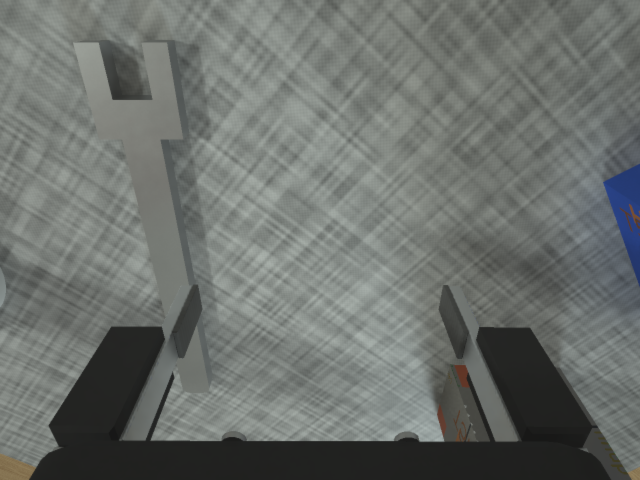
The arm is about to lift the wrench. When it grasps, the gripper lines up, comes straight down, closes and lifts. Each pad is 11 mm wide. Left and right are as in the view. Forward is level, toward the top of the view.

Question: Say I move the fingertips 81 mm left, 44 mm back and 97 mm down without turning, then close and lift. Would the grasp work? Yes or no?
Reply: Yes

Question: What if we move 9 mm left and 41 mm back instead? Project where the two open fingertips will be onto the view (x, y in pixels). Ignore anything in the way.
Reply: (192, 378) and (402, 379)

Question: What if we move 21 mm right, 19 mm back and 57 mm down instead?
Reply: (278, 255) and (448, 255)

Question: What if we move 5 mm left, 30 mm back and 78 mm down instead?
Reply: (234, 251) and (387, 251)

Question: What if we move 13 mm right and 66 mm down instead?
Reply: (261, 211) and (433, 212)
